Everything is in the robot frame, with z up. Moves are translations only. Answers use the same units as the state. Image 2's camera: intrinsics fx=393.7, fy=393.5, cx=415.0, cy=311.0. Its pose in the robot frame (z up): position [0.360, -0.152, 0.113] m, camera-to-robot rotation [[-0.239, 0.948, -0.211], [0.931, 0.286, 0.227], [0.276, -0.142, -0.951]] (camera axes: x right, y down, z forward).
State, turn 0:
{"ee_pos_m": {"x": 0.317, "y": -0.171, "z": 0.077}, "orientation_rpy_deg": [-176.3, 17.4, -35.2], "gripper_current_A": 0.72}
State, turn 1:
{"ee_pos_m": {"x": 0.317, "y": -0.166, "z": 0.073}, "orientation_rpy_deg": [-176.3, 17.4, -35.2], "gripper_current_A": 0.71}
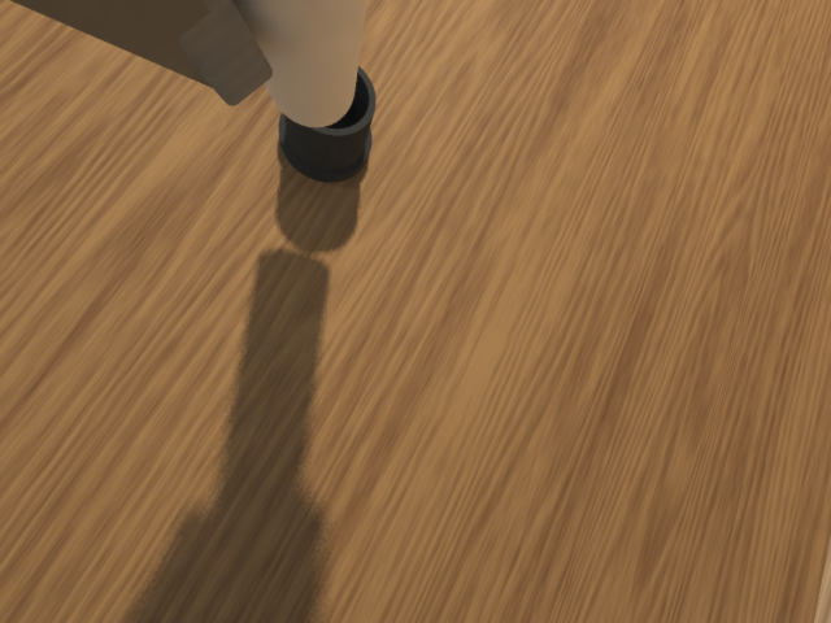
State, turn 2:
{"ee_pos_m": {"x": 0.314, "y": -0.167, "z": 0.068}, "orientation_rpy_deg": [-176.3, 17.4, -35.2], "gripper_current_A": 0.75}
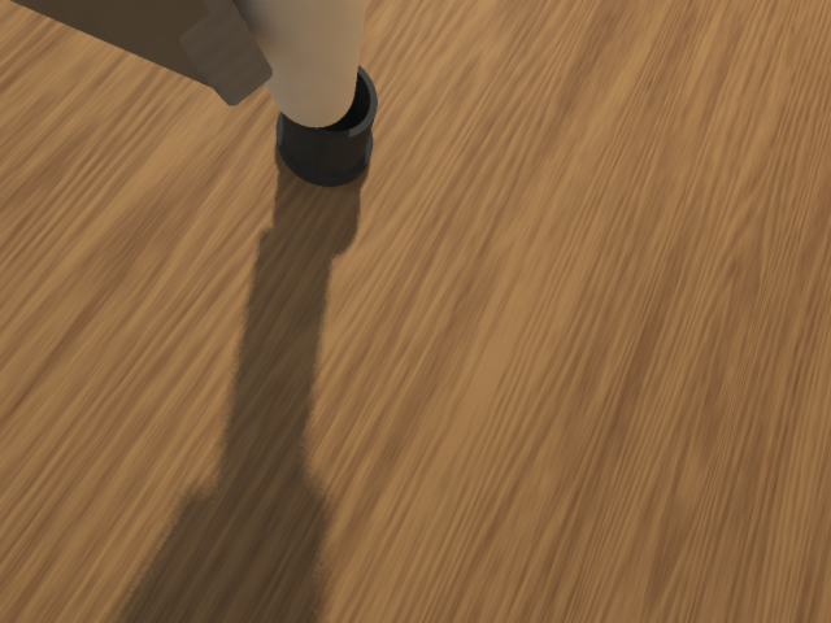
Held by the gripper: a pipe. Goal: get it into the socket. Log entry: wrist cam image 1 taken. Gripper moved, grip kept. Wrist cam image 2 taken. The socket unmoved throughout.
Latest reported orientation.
[-176.3, 17.4, -35.2]
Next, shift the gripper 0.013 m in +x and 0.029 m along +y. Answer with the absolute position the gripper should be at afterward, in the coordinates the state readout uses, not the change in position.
{"x": 0.327, "y": -0.138, "z": 0.068}
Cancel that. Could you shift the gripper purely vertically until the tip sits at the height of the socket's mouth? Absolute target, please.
{"x": 0.314, "y": -0.167, "z": 0.062}
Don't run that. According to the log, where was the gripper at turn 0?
{"x": 0.317, "y": -0.171, "z": 0.077}
